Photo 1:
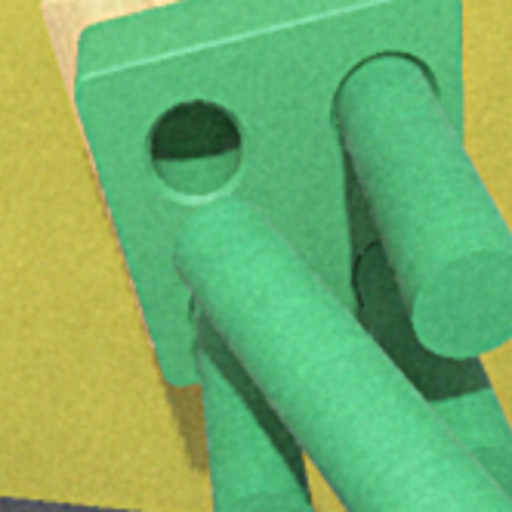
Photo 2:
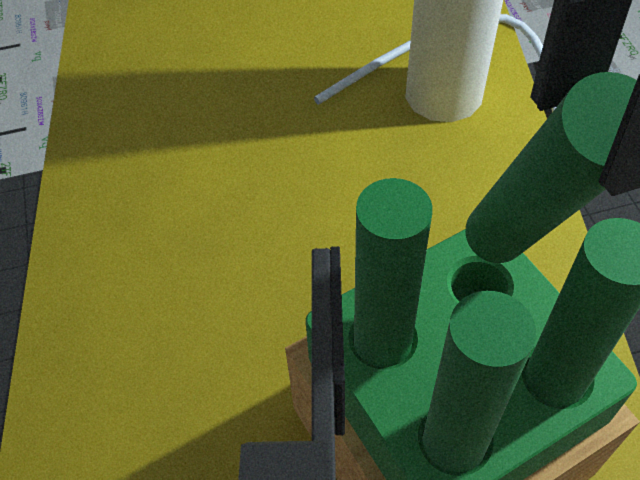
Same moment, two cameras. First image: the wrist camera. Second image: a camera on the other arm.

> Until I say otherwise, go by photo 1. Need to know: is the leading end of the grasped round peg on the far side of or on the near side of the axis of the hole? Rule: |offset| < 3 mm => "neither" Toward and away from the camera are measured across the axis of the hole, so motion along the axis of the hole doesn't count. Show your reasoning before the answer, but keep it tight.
Photo 1: tip at [220, 244], hole at [197, 155]
Photo 2: tip at [496, 232], hole at [480, 283]
Let g be the gap along the axis, d the offset away from photo 1's camera, and s the offset to the right in photo 1
s ≈ 2.8 mm
In photo 1 it looks 20.4 mm out along the axis: 0.43 g + 0.9 d - 0.01 s = 20.4
In photo 2 it looks 21.2 mm out along the axis: 0.54 g - 0.59 d - 0.6 s = 21.2
Solving: g = 44.1 mm, d = 1.6 mm
So: neither
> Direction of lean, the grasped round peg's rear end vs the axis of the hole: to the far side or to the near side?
Far side
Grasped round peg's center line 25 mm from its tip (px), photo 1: [267, 304]
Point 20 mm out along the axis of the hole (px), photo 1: [201, 190]
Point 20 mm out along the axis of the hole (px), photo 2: [487, 258]
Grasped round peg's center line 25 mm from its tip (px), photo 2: [513, 215]
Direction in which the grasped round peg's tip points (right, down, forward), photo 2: [-0.02, 0.23, 0.97]
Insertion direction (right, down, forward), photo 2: [0.03, 0.57, 0.82]
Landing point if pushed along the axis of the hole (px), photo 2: [480, 289]
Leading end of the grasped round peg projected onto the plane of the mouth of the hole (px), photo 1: [208, 159]
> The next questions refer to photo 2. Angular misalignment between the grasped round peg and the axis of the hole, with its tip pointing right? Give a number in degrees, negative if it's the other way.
-9
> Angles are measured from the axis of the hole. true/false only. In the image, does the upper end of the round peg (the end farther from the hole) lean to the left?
false
